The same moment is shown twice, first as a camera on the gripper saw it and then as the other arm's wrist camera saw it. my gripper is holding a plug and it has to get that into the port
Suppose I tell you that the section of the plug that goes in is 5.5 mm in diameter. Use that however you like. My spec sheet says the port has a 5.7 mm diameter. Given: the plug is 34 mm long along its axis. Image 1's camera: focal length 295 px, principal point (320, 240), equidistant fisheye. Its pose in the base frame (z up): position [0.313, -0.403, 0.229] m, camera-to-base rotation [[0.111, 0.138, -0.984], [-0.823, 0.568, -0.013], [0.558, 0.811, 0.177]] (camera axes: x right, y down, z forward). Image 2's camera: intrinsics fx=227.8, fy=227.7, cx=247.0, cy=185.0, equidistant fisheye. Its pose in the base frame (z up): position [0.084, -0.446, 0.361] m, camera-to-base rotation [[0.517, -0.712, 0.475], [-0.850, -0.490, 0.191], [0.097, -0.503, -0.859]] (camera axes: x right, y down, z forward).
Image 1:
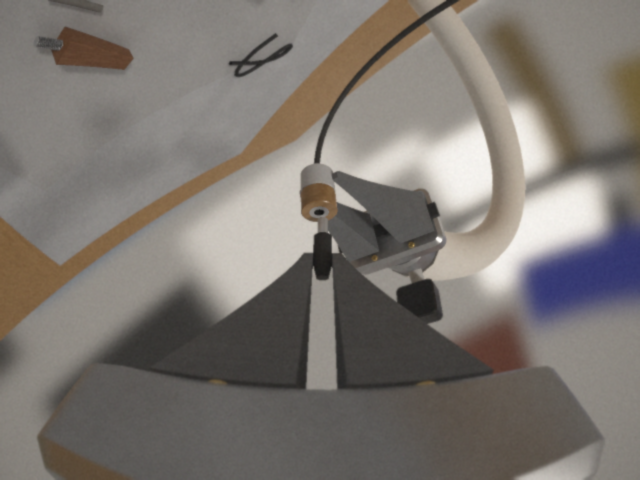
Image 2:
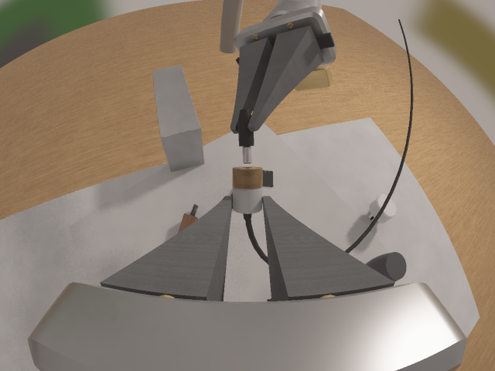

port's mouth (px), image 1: (319, 212)
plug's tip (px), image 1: (322, 218)
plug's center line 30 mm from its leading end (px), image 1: (322, 271)
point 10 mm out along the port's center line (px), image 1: (320, 228)
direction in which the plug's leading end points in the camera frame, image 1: [0.01, -0.86, 0.51]
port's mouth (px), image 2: (247, 167)
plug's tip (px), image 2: (247, 163)
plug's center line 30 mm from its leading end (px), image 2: (245, 115)
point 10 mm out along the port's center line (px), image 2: (247, 151)
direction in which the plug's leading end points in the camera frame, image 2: [0.05, 0.99, 0.13]
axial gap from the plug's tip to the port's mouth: 0.0026 m
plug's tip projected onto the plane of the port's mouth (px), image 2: (247, 168)
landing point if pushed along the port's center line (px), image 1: (322, 214)

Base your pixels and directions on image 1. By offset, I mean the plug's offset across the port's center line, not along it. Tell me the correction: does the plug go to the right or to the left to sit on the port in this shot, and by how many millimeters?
To the left, 1.6 millimeters

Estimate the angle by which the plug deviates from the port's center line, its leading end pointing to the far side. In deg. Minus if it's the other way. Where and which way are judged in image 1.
0

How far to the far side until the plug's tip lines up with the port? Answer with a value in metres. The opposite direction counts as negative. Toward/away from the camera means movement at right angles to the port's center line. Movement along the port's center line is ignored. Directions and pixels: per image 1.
-0.0024

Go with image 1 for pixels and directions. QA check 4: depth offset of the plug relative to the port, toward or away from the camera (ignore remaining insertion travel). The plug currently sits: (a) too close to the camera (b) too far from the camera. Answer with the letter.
b

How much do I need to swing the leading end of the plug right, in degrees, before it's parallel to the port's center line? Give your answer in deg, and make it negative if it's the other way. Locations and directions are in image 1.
-3

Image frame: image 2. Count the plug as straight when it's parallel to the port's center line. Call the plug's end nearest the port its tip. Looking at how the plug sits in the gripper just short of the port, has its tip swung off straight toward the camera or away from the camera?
Its tip has swung 2° toward the camera.

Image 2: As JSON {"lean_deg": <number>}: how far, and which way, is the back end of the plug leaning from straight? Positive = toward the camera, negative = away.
{"lean_deg": -2}
